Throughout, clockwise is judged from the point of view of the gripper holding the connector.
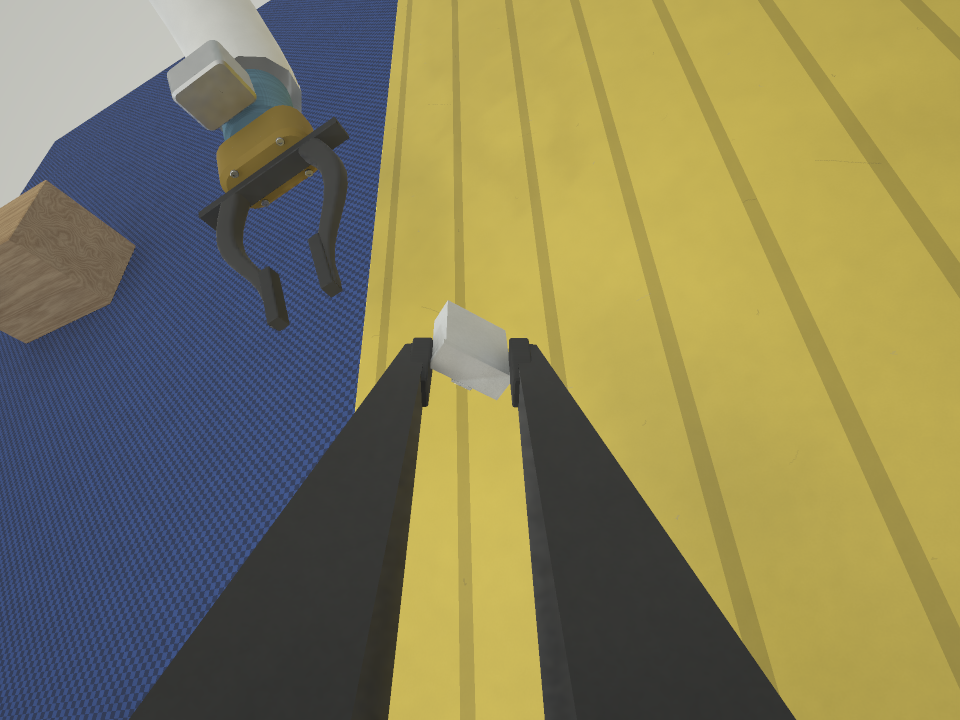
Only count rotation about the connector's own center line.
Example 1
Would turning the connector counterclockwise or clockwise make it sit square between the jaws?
Counterclockwise

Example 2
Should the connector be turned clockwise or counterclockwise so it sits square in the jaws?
Counterclockwise
